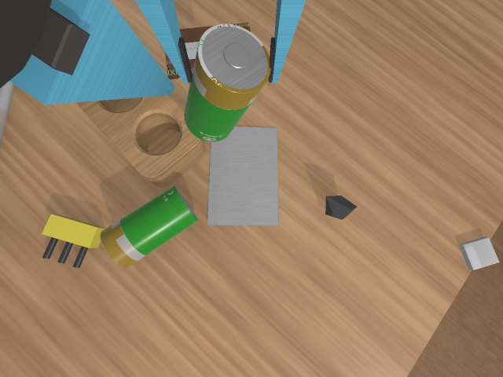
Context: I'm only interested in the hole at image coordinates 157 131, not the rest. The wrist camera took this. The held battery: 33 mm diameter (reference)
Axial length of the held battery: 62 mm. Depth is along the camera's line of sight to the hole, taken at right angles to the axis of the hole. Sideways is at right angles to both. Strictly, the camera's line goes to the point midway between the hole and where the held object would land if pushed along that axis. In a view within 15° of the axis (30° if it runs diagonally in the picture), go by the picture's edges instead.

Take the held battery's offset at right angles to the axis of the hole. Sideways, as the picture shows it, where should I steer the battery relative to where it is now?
Further left
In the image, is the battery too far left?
No
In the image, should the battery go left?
Yes
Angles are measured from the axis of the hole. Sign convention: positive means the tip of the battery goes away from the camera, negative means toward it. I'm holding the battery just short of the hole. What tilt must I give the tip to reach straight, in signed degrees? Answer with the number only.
-8
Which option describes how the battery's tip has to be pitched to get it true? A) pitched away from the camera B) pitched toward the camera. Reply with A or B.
B
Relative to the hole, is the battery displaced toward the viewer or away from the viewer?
Toward the viewer
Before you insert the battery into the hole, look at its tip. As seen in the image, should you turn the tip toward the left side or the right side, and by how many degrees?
The right side, 14 degrees
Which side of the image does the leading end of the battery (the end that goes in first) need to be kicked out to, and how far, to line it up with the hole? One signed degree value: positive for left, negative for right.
-14°
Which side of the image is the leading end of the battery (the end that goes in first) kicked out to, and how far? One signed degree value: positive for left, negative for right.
14°
